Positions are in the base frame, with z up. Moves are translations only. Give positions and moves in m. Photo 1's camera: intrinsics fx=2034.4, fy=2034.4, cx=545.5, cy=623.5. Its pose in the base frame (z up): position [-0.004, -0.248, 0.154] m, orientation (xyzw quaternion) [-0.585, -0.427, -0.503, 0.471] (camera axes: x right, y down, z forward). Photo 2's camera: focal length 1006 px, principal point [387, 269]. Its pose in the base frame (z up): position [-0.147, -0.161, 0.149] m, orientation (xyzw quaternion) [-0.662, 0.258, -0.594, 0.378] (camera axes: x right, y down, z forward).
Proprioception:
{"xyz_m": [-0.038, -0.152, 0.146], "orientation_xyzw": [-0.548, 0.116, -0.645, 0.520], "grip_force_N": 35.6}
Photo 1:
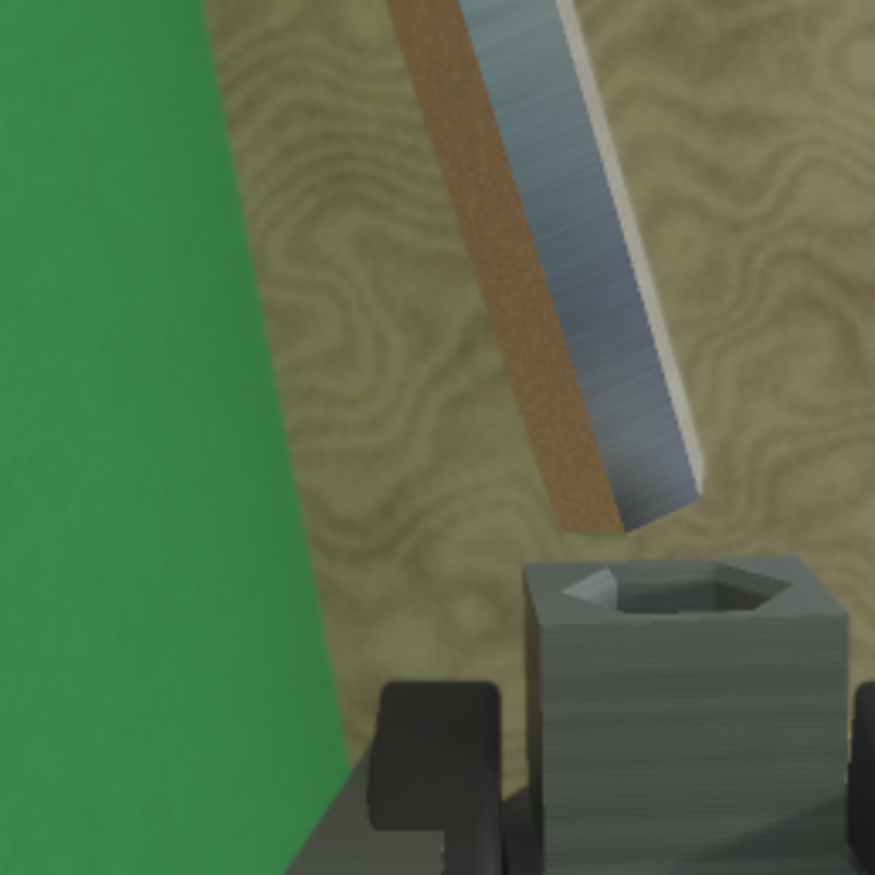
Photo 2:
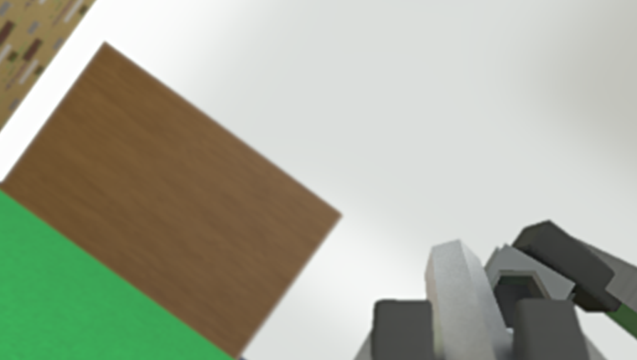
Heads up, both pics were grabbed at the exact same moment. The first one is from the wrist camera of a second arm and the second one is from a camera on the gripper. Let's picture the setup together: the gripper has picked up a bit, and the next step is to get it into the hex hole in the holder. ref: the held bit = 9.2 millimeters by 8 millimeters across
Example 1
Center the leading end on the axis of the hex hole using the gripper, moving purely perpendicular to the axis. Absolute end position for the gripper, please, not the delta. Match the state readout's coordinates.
[-0.037, -0.164, 0.148]
